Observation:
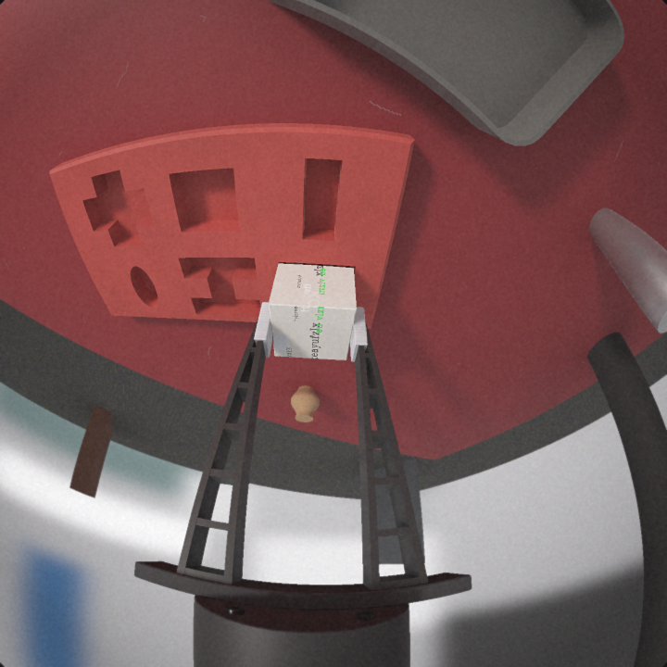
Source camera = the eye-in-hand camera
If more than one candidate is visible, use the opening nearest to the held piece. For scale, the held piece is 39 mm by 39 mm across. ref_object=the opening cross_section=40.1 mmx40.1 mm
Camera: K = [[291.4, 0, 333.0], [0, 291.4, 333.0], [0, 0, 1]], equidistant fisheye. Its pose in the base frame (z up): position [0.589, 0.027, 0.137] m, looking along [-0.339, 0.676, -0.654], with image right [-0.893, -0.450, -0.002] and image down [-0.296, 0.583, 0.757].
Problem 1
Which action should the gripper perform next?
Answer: It's lined up and straight, so push it straight in.

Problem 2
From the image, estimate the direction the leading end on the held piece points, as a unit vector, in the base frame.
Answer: [-0.01, 0.00, -1.00]

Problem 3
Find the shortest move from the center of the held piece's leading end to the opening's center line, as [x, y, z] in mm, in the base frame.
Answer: [-0.4, -0.1, 0.0]

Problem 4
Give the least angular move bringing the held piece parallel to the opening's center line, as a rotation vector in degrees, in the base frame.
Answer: [0, 0, 0]

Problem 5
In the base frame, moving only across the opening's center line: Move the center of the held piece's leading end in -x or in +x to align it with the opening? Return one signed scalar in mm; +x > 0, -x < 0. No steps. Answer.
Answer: -0.4

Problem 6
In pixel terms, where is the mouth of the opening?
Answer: (315, 292)

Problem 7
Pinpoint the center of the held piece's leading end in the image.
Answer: (314, 293)

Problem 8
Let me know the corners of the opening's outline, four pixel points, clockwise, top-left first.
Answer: (278, 262), (355, 266), (346, 319), (281, 315)

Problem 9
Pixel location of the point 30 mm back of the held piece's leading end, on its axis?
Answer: (311, 333)

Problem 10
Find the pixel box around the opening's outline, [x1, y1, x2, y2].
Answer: [278, 262, 355, 319]

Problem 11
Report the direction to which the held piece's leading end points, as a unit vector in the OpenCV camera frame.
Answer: [0.01, -0.76, 0.65]

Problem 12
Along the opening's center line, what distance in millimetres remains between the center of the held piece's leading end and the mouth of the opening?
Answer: 0.3 mm
